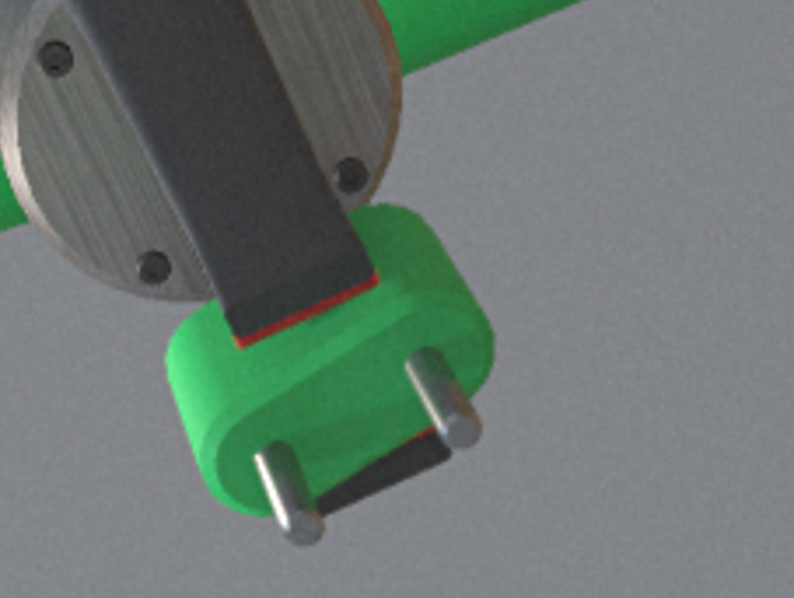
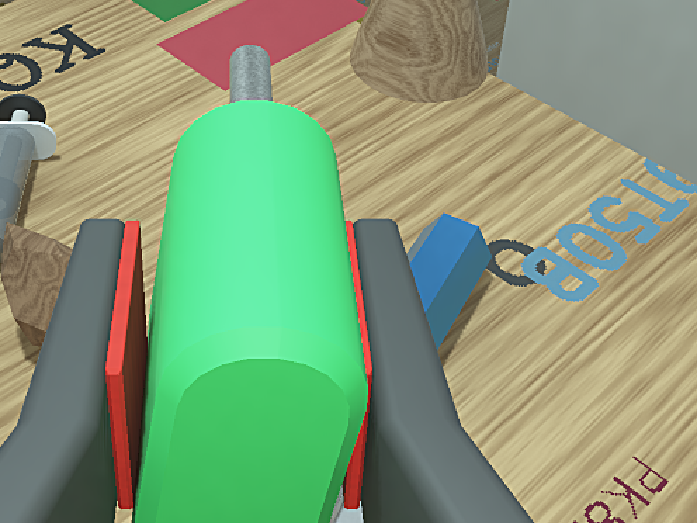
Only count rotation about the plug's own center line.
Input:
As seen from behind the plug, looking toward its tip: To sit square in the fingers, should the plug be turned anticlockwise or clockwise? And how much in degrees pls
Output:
9° anticlockwise
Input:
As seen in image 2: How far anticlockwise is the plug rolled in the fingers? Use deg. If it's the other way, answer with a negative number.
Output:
-9
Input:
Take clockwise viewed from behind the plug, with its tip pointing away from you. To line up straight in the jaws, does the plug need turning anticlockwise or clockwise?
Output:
anticlockwise
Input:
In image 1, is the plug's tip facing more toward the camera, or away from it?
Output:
toward
